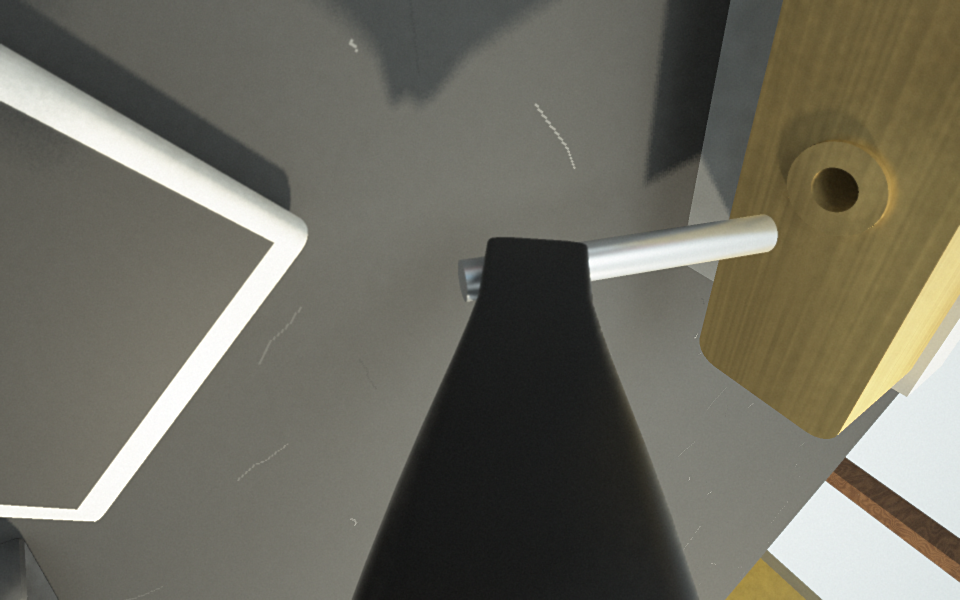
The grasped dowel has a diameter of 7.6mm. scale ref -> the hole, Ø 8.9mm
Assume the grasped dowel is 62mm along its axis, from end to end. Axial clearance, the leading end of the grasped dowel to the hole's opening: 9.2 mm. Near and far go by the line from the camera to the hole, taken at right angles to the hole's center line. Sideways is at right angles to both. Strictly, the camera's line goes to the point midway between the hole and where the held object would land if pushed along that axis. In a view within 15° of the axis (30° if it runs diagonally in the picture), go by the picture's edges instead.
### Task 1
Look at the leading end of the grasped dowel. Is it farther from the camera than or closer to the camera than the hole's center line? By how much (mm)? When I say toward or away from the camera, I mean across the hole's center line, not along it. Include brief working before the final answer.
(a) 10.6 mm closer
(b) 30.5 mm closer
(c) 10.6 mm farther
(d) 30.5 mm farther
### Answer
Tip at (763, 233), hole at (833, 190)
Gap along the axis ≈ 9.2 mm
Pushed straight in, it lands at (792, 215)
Its miss has a component of 49.0 px farther from the camera
Scale that way ≈ 4.61 px/mm
Offset = 49.0 / 4.61 = 10.6 mm
So: c
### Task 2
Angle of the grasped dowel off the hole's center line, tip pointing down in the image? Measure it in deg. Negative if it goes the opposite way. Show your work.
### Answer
Tip at (763, 233)
50 mm back along its center line: (527, 270)
If it were straight, that would be at (574, 348)
The difference has a component of 93.7 px up in the image
At about 5.67 px/mm, that's 93.7 / 5.67 = 16.5 mm
Its tail end leans asin(16.5 / 50) = 19° that way, so its tip points down in the image
So: +19
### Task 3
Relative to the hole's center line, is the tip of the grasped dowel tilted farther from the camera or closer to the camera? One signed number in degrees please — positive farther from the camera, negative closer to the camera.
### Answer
-6
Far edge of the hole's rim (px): (815, 201)
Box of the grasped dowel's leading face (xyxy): [750, 214, 777, 251]
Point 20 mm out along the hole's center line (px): (767, 231)
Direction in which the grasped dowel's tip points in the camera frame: [0.97, -0.16, 0.20]
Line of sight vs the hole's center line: 36°
